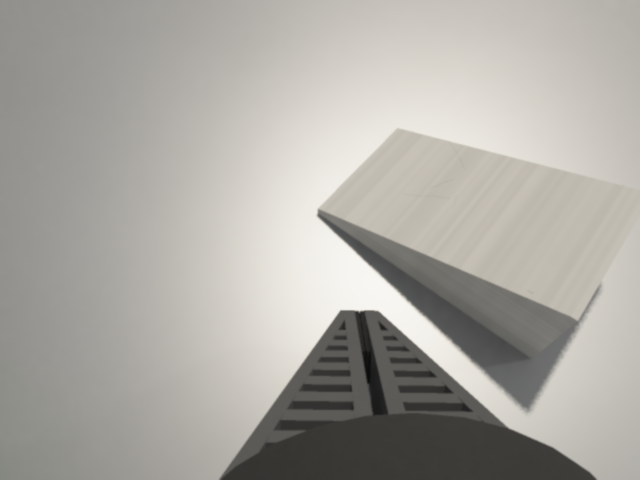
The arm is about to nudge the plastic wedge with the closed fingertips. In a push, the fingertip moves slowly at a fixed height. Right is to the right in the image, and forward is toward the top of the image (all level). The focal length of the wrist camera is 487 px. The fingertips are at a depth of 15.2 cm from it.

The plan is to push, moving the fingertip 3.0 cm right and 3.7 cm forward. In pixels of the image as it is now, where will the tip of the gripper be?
[439, 223]

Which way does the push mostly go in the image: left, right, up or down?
up

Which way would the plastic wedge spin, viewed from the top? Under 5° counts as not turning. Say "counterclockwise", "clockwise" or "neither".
clockwise
